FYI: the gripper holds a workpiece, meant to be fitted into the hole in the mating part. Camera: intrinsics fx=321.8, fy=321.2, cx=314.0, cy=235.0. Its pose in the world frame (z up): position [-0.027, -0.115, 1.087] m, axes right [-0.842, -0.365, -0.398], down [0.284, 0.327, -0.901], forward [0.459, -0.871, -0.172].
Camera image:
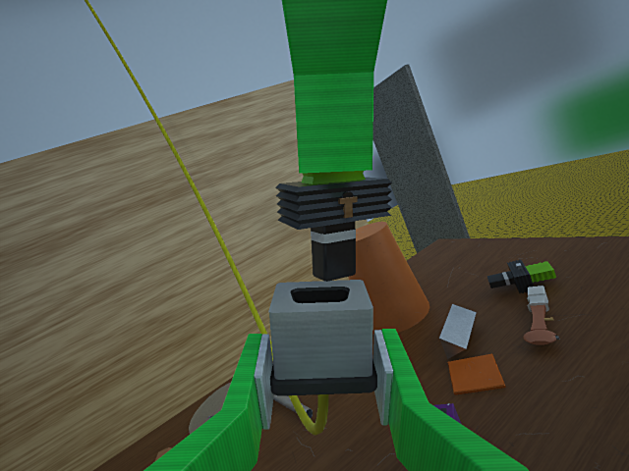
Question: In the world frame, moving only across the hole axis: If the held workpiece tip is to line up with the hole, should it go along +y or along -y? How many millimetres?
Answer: 18.0 mm +y
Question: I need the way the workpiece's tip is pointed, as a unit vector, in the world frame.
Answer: [0.35, 0.08, -0.93]
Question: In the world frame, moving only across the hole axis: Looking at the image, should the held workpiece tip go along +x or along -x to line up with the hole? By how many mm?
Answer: 0.8 mm -x
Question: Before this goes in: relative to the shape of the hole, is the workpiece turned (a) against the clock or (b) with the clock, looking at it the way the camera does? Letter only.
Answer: a
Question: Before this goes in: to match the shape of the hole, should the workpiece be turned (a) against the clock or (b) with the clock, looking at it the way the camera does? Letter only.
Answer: b
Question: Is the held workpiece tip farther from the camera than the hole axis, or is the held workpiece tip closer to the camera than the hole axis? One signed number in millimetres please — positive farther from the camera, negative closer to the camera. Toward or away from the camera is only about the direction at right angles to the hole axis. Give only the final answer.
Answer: +17.1
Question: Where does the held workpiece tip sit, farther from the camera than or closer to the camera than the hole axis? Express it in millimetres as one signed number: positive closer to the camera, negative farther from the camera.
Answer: -17.1
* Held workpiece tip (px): (336, 274)
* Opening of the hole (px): (320, 294)
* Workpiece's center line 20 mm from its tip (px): (334, 224)
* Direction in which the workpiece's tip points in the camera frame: [0.04, 0.97, 0.25]
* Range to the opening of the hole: 11.0 cm
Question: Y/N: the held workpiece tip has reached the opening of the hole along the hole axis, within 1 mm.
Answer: Yes
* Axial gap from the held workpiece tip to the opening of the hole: 0.2 mm
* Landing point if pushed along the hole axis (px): (336, 275)
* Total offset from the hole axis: 18.1 mm
